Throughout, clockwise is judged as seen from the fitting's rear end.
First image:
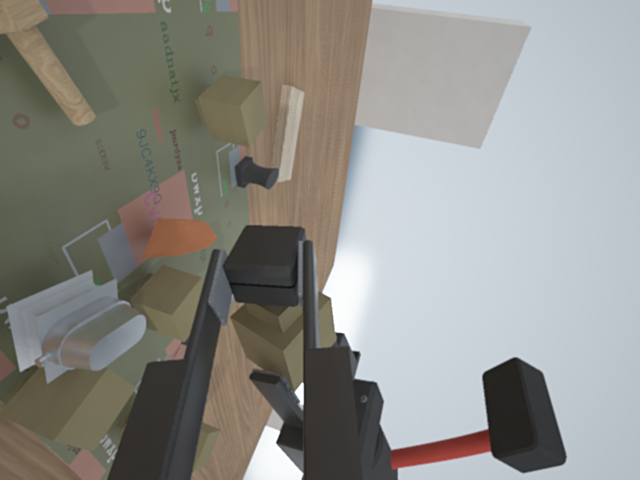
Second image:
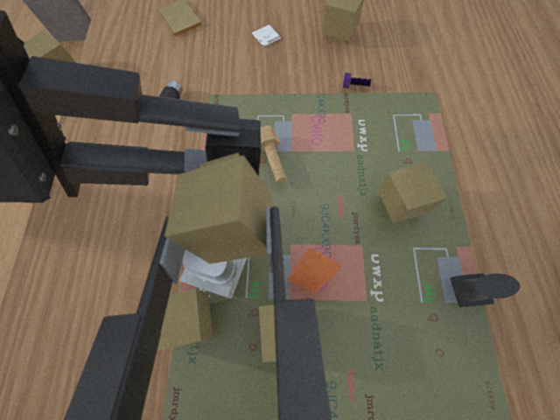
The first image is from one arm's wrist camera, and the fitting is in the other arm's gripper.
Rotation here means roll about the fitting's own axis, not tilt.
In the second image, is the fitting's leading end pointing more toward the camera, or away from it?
away

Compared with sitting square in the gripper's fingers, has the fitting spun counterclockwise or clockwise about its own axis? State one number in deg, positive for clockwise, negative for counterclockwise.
-17.3
